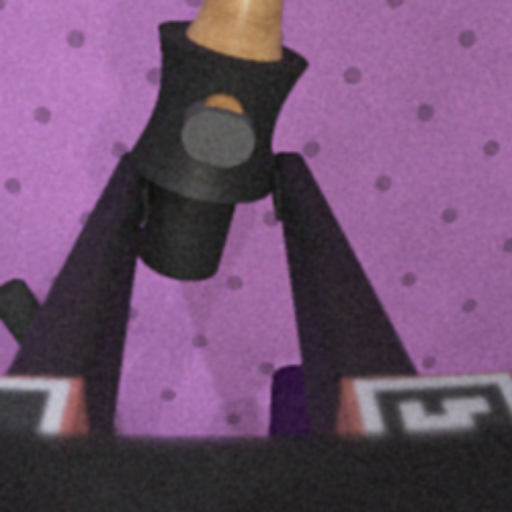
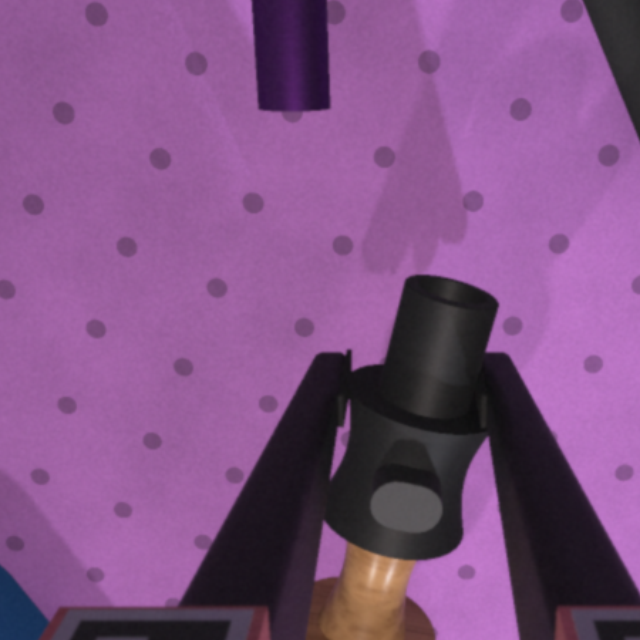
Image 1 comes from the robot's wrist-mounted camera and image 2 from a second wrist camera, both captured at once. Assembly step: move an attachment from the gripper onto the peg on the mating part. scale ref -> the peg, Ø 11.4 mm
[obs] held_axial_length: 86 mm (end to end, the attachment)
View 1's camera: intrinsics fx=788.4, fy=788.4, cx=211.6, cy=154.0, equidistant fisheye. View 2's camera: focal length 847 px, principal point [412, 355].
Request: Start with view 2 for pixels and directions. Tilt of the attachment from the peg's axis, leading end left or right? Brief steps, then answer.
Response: Leading end at [452, 290]
50 mm back along its center line: [385, 536]
If it were straight, that would be at [448, 541]
The difference has a component of 62.2 px left
At about 5.22 px/mm, that's 62.2 / 5.22 = 11.9 mm
Its rear end leans asin(11.9 / 50) = 14° that way, so its leading end points right
Answer: Right
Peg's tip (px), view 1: [296, 379]
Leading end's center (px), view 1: [177, 260]
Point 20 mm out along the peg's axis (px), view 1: [302, 302]
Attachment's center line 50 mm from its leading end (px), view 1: [240, 19]
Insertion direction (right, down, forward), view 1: [0.00, 0.94, 0.35]
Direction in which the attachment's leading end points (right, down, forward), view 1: [-0.24, 0.91, 0.35]
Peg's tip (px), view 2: [294, 108]
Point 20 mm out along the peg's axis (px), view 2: [300, 233]
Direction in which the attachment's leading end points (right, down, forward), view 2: [0.24, -0.91, -0.34]
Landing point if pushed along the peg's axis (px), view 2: [455, 108]
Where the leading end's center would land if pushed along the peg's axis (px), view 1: [180, 379]
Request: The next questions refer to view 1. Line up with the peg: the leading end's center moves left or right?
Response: Right
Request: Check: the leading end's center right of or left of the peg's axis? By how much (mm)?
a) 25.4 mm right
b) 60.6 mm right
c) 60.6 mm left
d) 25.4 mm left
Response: d
